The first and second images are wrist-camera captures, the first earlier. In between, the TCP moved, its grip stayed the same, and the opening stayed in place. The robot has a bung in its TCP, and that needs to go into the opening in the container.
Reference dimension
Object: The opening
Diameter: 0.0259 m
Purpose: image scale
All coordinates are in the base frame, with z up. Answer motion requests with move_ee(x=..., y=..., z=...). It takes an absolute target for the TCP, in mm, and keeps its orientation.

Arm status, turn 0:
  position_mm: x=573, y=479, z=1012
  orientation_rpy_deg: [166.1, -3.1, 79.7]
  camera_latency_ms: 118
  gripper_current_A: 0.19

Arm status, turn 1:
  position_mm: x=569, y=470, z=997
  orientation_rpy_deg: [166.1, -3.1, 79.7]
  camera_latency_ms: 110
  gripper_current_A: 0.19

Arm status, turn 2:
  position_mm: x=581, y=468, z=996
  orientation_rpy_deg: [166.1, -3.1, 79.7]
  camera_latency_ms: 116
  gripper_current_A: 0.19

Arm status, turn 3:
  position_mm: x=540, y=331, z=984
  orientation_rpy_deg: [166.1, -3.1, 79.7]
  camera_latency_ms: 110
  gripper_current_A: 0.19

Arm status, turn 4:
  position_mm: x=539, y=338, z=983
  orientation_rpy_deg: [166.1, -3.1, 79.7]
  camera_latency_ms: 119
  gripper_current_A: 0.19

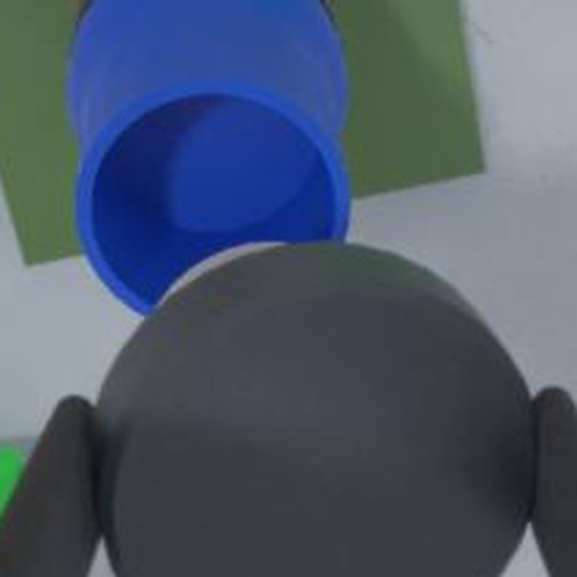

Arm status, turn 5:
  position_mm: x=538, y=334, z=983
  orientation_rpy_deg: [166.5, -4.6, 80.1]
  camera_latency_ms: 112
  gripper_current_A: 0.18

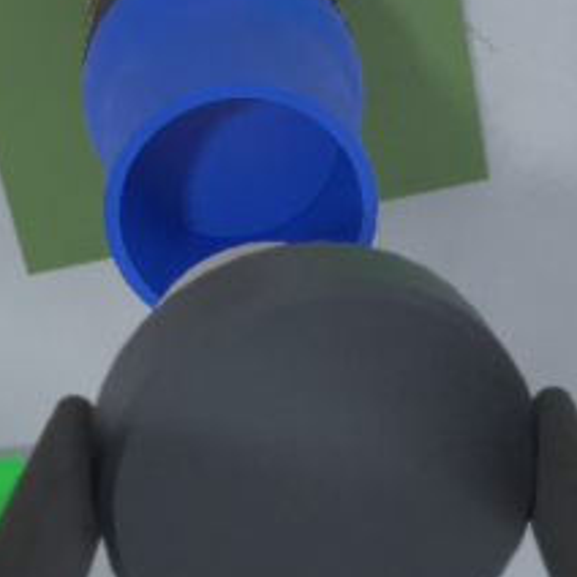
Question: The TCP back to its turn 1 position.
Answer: move_ee(x=569, y=470, z=997)
